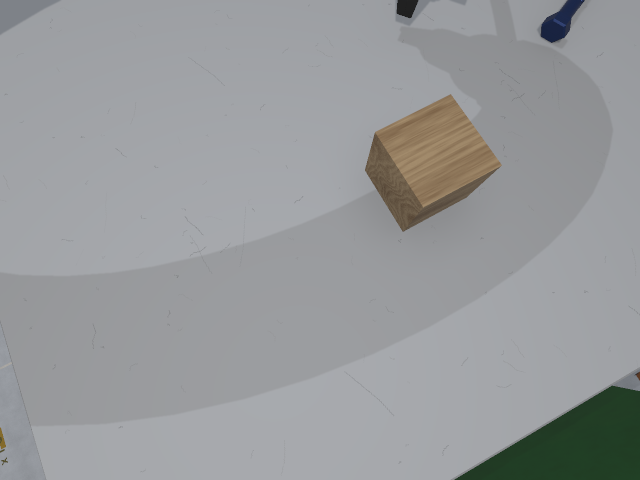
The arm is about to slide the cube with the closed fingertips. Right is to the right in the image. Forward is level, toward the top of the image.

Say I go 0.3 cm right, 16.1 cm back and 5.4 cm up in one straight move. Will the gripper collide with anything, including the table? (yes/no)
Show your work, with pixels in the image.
Path of the gripper's tip: [404, 14] to [446, 166]
Height above the table: 1.3 cm to 6.7 cm
After 11.0 cm, a finger hits the cube at [440, 99].
Answer: yes
